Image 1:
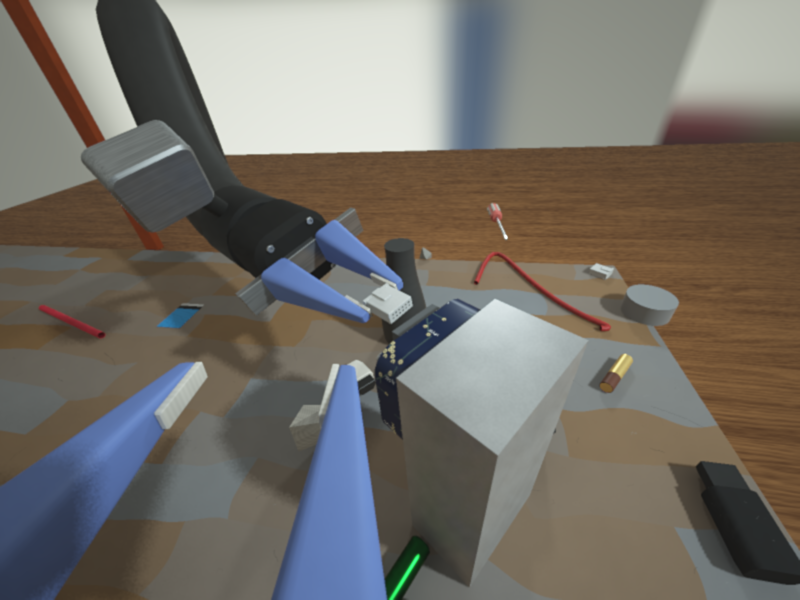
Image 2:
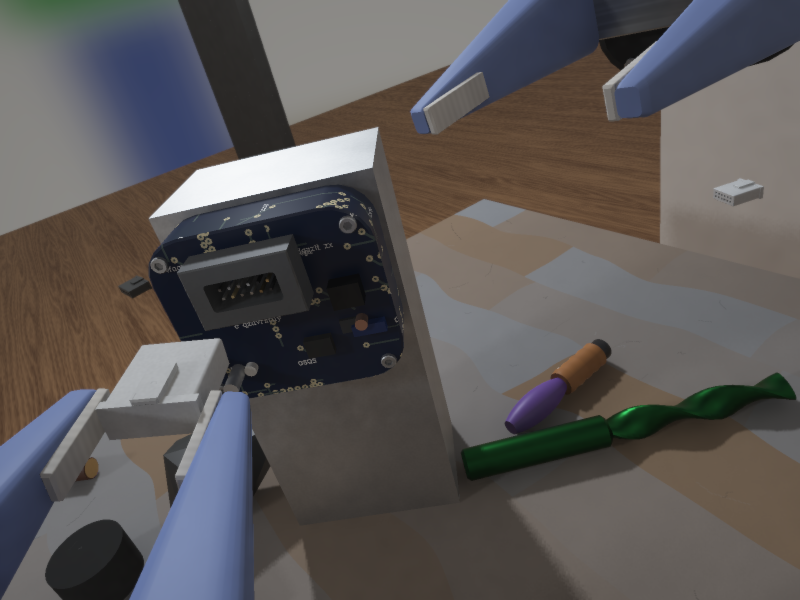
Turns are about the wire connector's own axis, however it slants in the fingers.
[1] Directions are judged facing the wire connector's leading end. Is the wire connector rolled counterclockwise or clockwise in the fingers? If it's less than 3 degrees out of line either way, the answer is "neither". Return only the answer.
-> clockwise
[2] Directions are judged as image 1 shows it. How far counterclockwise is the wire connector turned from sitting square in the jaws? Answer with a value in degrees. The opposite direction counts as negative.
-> -7
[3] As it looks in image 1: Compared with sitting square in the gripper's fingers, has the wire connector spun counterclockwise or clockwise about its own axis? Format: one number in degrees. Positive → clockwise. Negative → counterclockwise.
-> 7
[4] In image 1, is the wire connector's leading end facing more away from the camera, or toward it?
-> toward
